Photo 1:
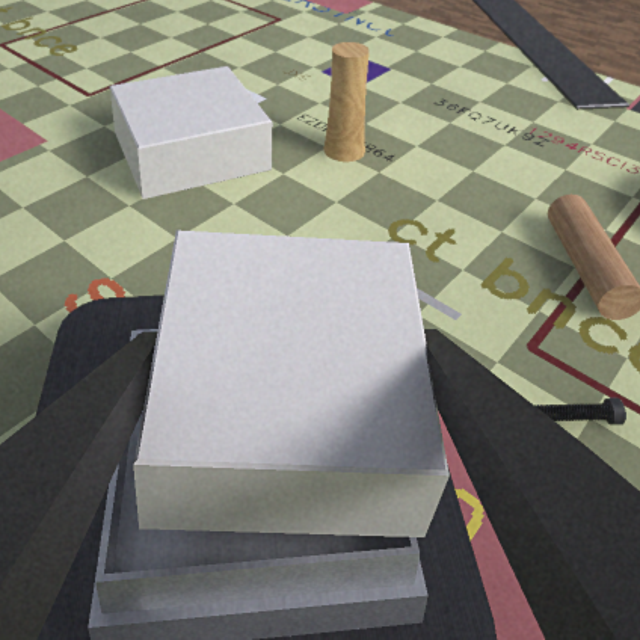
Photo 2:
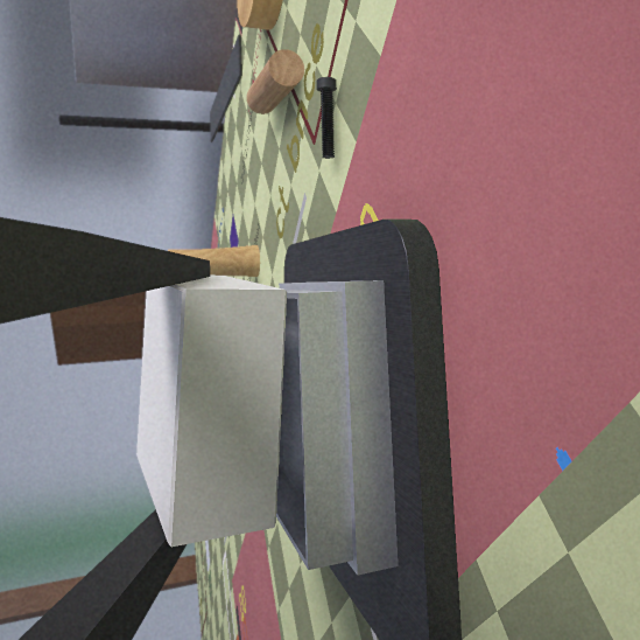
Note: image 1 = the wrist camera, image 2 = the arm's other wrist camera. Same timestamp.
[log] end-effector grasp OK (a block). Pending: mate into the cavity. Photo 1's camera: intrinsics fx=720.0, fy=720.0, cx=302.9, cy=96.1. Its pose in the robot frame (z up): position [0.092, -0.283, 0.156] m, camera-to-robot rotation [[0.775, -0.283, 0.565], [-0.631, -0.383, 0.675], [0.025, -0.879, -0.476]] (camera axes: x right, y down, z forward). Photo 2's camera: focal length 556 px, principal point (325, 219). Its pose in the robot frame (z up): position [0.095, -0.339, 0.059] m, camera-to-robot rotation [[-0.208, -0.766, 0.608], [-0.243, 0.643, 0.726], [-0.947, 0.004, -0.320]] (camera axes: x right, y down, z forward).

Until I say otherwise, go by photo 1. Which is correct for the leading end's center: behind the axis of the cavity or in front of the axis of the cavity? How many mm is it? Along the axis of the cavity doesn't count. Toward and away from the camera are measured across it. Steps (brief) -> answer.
Photo 1: leading end at (284, 402), cavity at (254, 425)
Photo 2: leading end at (247, 380), cavity at (272, 402)
Let g be the gap along the axis, d the offset away from photo 1's camera, and s the offset to the right in photo 1
s ≈ 6.1 mm
In photo 1 it looks 4.0 mm out along the axis: 0.6 g + 0.8 d - 0.02 s = 4.0
In photo 2 it looks 6.0 mm out along the axis: 0.98 g + 0.21 d - 0.06 s = 6.0
Solving: g = 6.4 mm, d = 0.3 mm
Answer: 0.3 mm behind
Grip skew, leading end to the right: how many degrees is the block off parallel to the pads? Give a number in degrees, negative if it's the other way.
-5
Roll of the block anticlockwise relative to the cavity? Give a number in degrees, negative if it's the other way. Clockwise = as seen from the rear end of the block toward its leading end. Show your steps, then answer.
Across its leading end, its midline runs from (164, 397) to (403, 407)
Matched to the cavity, that would run from (163, 406) to (401, 398)
So it's rolled about 5° clockwise
Answer: -5
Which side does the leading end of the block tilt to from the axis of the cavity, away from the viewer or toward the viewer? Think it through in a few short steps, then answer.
If it were straight, the block would be seen about 39° from end-on
It's seen about 32° from end-on
Its rear end leans 39 - 32 = 7° toward the viewer, so its leading end points away from the viewer
Answer: Away
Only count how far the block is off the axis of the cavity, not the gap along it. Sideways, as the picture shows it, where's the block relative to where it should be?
Too far right
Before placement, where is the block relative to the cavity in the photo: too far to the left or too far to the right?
It's too far to the right.
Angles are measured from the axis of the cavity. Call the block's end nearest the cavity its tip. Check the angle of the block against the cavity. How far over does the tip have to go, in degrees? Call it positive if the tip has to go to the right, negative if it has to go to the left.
+3°
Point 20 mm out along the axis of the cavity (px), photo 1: (254, 356)
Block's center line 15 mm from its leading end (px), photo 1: (290, 357)
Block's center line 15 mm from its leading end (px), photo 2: (187, 384)
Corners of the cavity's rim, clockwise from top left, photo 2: (250, 295), (297, 298), (306, 561), (254, 477)
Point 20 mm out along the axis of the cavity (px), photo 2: (192, 411)
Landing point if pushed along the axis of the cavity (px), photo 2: (272, 377)
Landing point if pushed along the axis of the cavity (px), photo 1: (284, 424)
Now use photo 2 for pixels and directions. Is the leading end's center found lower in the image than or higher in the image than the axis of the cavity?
Higher
